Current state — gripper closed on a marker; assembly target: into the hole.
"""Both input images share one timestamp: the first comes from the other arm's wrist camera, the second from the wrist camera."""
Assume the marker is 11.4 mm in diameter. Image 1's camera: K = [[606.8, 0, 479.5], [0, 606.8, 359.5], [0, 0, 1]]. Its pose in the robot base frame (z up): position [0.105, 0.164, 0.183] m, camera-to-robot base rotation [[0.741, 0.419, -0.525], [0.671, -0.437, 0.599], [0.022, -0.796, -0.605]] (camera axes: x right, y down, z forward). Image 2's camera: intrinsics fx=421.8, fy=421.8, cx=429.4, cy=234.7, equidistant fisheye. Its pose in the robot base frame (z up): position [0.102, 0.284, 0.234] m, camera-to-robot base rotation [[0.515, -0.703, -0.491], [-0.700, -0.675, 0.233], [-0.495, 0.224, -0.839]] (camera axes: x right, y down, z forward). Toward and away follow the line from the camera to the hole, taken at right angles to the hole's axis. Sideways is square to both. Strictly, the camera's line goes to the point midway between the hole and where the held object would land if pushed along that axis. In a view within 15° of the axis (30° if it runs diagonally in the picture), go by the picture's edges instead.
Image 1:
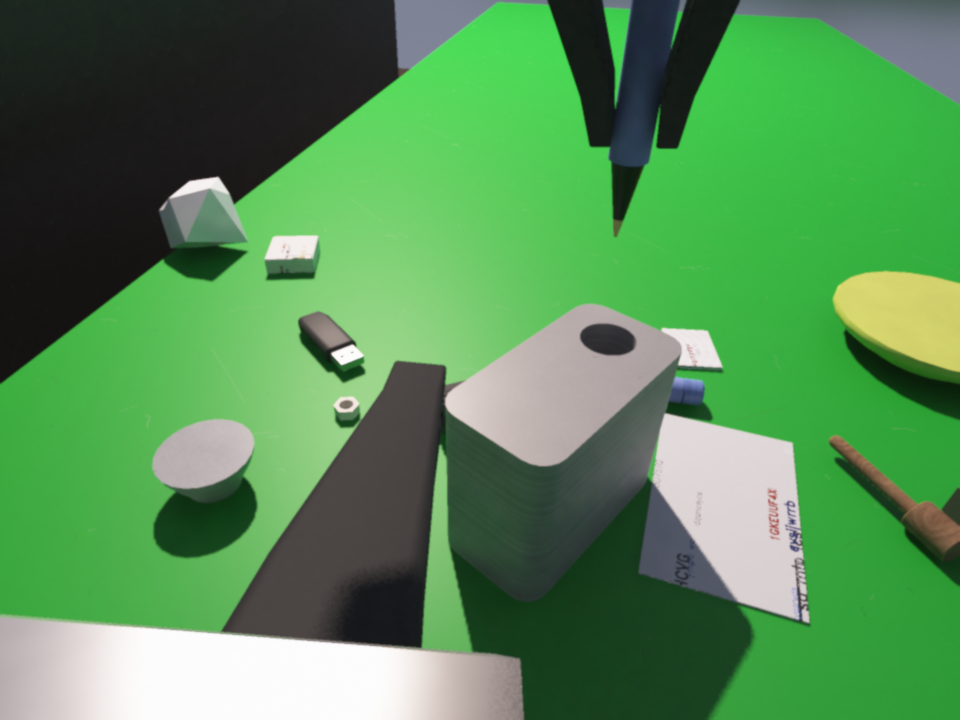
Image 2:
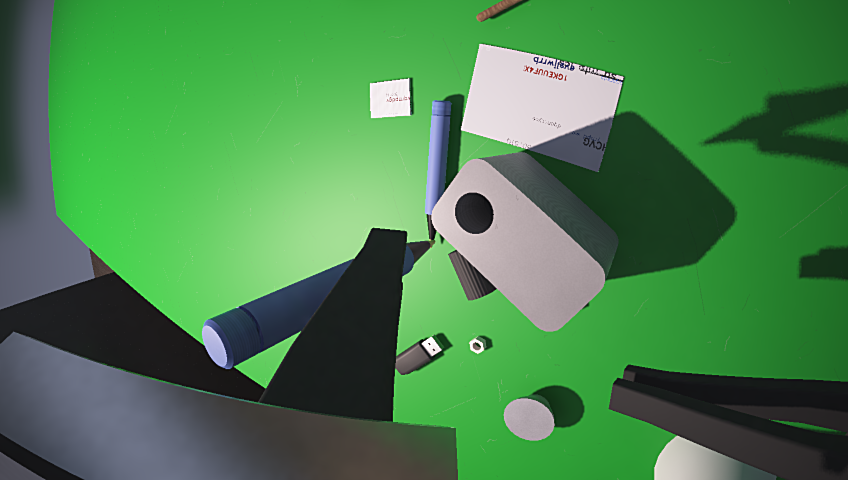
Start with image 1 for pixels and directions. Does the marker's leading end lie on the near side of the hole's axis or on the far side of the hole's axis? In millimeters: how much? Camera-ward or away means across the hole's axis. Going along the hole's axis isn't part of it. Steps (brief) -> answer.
Image 1: leading end at (615, 236), hole at (608, 338)
Image 2: leading end at (434, 241), hole at (473, 213)
Let g be the gap along the axis, d the offset away from image 1's camera, and s the offset to the right in image 1
s ≈ -3.3 mm
In image 1 it looks 30.7 mm out along the axis: 0.83 g + 0.56 d + 0.01 s = 30.7
In image 2 it looks 3.6 mm across the axis (down is positive): -0.6 d - 0.8 s = 3.6
Solving: g = 38.1 mm, d = -1.6 mm
Answer: 1.6 mm to the near side
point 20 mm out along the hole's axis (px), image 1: (617, 287)
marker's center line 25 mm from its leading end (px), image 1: (629, 153)
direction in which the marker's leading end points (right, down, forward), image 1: [-0.02, 0.80, 0.60]
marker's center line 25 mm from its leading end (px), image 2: (396, 259)
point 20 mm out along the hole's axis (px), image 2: (454, 222)
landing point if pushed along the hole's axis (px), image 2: (475, 221)
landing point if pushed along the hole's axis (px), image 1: (597, 339)
